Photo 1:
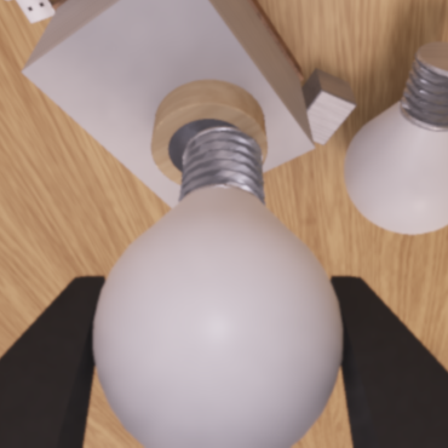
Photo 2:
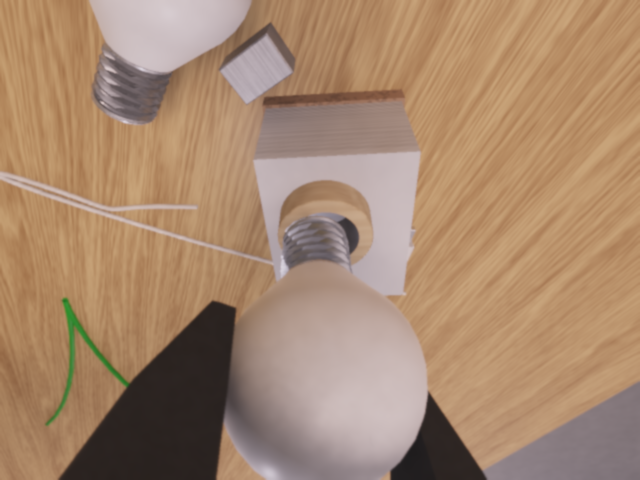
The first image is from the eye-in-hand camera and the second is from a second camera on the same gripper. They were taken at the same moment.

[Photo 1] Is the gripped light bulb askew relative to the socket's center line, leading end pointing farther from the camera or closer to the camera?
Closer
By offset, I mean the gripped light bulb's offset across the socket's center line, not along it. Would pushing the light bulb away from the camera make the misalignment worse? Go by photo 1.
No
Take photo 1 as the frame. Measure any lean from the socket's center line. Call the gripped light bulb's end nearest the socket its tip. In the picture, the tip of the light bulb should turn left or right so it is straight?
left
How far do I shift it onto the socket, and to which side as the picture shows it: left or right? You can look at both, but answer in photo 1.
4.5 mm to the left
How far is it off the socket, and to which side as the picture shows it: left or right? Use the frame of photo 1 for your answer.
4.5 mm to the right
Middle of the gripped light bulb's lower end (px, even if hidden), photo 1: (223, 154)
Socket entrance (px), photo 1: (209, 151)
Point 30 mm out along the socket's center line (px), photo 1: (207, 221)
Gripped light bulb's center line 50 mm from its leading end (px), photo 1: (219, 292)
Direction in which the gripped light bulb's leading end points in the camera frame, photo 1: [0.03, -0.70, 0.72]
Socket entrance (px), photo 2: (325, 239)
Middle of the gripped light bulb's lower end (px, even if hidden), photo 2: (314, 239)
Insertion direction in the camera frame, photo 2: [0.00, -0.67, 0.75]
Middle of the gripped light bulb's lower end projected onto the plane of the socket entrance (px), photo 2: (314, 236)
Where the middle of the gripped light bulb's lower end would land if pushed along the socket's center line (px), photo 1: (223, 149)
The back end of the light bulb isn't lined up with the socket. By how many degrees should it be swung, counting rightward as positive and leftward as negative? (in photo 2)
-3°
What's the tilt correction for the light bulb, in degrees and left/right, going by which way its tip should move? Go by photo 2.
3° right
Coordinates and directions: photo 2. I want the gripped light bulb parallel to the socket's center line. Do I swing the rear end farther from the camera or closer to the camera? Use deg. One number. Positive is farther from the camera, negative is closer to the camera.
1
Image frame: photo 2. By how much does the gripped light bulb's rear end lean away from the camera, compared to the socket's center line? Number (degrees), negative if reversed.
-1
